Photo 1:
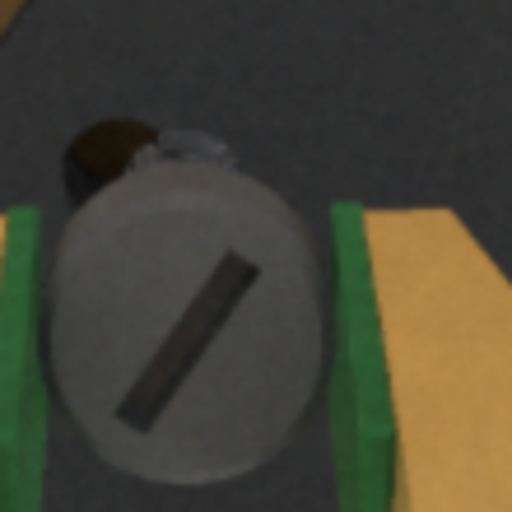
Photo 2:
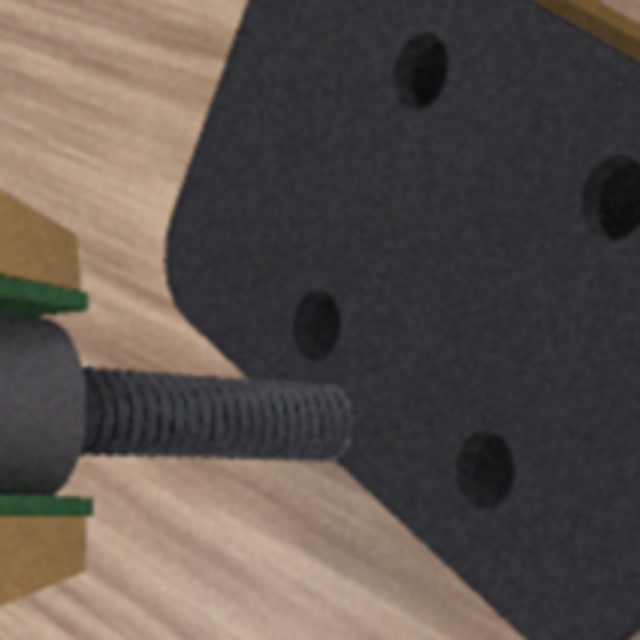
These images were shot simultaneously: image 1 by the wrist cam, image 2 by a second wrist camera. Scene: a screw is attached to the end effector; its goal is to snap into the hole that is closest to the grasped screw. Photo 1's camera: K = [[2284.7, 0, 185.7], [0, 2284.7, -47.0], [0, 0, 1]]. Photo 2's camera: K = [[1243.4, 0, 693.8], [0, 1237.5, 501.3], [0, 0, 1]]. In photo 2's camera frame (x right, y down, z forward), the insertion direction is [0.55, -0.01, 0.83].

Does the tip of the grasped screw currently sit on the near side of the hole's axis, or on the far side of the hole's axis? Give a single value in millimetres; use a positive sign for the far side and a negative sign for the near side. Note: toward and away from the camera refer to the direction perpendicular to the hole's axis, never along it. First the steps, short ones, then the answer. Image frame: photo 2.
Photo 2: tip at (331, 423), hole at (484, 470)
Photo 1: tip at (184, 186), hole at (119, 176)
Let g be the gap along the axis, d the offset away from photo 2's camera, and s the offset downward in photo 2
s ≈ -5.6 mm
In photo 2 it looks 19.3 mm out along the axis: 0.68 g + 0.73 d + 0.02 s = 19.3
In photo 1 it looks 0.3 mm out along the axis: 0.28 g - 0.96 d + 0.03 s = 0.3
Solving: g = 22.1 mm, d = 6.0 mm
=> 6.0
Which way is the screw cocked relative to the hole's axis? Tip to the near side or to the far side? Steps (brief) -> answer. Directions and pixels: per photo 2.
If it were straight, the screw would be seen about 50° from end-on
It's seen about 54° from end-on
Its rear end leans 54 - 50 = 4° to the far side, so its tip points to the near side
=> near side
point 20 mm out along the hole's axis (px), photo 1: (113, 243)
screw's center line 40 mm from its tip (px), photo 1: (186, 319)
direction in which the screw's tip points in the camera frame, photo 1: [0.00, -0.12, 0.99]
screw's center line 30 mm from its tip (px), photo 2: (97, 411)
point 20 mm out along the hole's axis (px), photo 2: (374, 468)
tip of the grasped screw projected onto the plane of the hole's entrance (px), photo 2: (454, 429)
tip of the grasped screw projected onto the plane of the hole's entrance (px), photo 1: (184, 118)
